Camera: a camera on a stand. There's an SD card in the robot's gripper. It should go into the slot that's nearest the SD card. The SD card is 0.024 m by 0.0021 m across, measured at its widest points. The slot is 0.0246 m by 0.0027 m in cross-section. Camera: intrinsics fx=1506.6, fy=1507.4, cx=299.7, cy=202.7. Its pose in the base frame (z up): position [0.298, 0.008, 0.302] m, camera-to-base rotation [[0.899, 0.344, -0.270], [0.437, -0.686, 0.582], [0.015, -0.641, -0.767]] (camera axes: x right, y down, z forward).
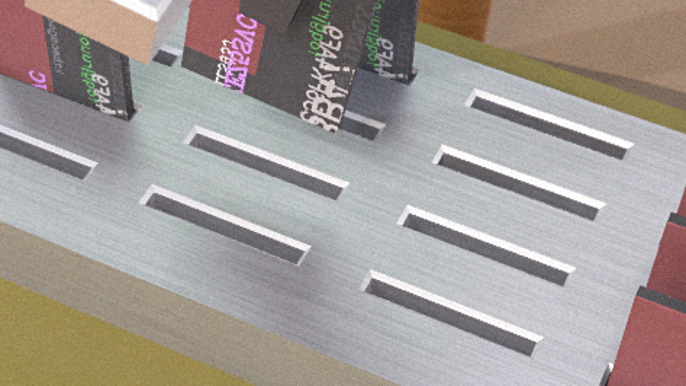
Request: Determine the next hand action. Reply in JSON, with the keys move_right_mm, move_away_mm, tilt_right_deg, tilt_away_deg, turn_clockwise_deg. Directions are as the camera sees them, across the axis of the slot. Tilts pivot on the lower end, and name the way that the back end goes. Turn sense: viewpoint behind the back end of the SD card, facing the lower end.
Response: {"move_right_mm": 0.6, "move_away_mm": 0.8, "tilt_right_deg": -8, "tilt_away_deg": 4, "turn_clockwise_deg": 3}
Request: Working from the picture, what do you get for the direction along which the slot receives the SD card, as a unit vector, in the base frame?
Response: [0.00, 0.00, -1.00]
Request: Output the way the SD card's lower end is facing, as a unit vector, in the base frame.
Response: [-0.16, -0.01, -0.99]
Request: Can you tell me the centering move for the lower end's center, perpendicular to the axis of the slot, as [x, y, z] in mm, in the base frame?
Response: [0.2, 1.0, 0.0]
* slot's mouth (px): (265, 162)
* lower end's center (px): (260, 96)
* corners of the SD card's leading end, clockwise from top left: (187, 57), (341, 124), (335, 134), (180, 67)
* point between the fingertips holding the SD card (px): (274, 5)
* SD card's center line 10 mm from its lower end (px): (271, 48)
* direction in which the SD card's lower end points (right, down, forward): [-0.16, 0.59, 0.79]
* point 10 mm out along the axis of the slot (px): (265, 116)
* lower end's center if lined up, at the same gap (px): (264, 91)
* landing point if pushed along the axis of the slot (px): (261, 167)
